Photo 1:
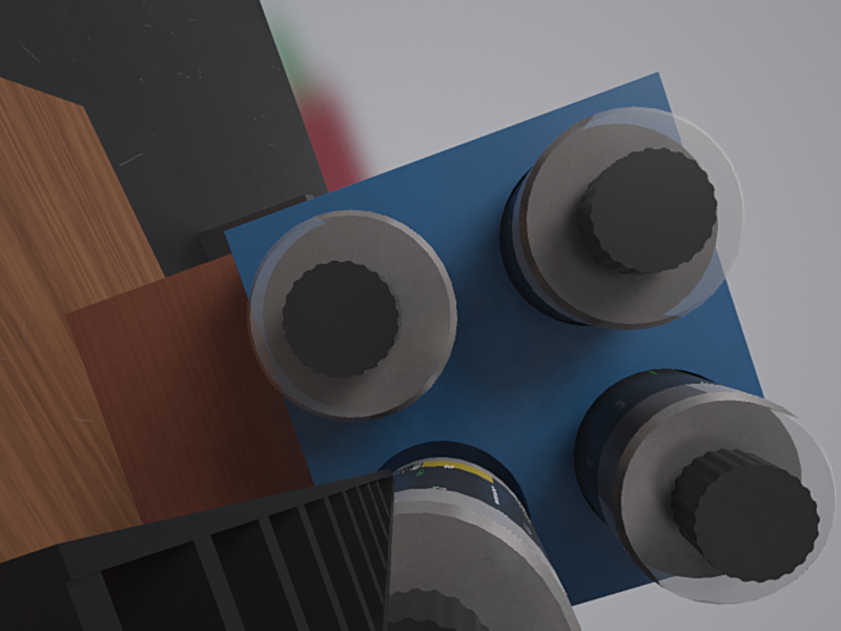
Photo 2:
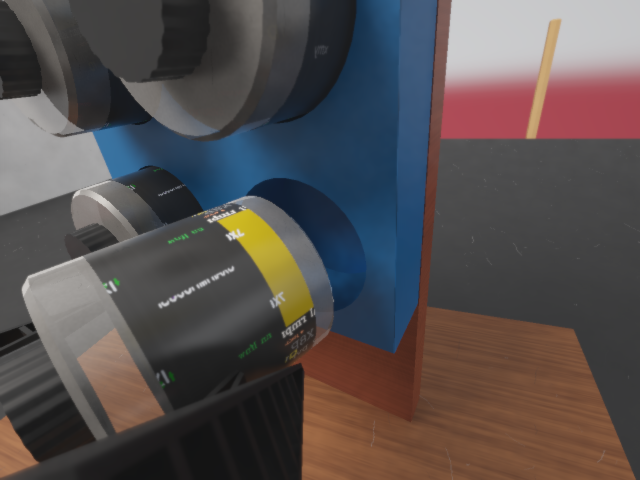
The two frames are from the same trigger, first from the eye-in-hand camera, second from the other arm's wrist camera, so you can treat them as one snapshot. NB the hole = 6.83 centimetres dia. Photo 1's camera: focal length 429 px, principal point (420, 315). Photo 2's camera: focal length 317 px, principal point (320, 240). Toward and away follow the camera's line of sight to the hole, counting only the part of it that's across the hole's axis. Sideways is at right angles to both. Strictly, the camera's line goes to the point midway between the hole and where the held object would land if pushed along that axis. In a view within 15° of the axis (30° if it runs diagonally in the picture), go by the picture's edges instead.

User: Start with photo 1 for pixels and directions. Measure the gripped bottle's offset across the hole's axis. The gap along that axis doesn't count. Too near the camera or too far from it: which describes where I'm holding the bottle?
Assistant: Too far from it.
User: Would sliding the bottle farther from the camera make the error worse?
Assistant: Yes
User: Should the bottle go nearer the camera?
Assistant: Yes
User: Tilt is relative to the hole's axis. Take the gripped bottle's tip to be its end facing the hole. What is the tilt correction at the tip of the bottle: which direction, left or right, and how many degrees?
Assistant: Left, 3°
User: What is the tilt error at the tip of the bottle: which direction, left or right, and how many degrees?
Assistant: Right, 3°
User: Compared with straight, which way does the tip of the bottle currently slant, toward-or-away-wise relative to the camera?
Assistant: Away from the camera
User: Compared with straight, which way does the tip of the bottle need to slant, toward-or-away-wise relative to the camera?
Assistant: Toward the camera
